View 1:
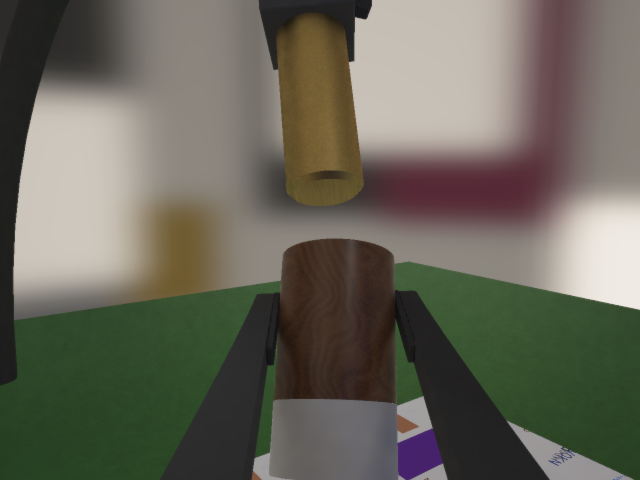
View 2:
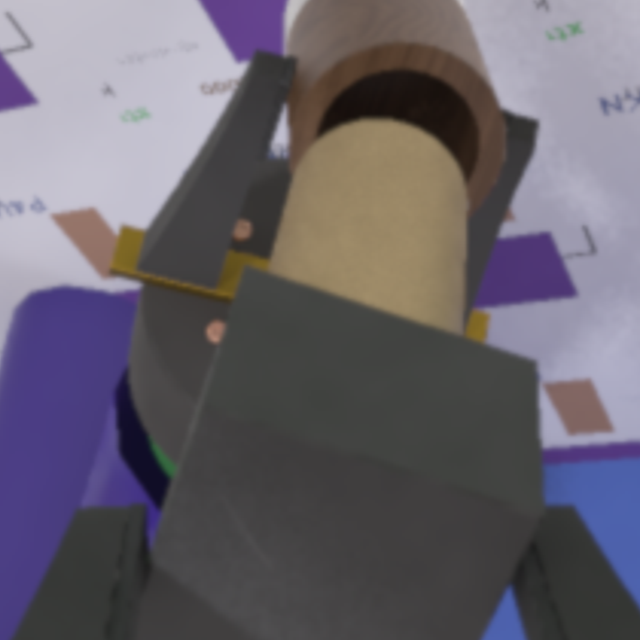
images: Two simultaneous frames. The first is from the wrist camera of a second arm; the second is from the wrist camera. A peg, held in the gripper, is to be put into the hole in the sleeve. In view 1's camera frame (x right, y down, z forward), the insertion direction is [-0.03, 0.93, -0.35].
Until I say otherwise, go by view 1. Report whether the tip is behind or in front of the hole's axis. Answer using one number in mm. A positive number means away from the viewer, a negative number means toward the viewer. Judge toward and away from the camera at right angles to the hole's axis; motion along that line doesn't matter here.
0.4
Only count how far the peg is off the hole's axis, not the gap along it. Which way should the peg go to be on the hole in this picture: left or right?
right
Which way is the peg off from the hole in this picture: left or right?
left
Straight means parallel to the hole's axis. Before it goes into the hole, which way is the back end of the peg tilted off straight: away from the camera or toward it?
The back end is tilted 2° toward the camera.
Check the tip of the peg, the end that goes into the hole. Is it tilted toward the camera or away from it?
Away from it
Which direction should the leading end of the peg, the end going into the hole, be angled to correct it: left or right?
left
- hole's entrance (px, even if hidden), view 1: (338, 257)
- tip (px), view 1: (325, 193)
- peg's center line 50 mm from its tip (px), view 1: (313, 70)
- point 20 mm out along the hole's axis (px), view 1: (339, 202)
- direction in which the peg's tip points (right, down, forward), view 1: [0.09, 0.94, -0.32]
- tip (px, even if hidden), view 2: (378, 197)
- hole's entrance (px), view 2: (397, 147)
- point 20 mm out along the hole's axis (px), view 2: (406, 197)
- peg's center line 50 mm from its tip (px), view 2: (353, 365)
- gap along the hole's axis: 23.3 mm
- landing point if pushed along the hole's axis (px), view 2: (370, 138)
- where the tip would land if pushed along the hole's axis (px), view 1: (323, 257)
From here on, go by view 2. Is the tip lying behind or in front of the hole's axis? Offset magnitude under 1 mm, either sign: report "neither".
in front
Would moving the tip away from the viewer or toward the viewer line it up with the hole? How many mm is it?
away, 2.4 mm
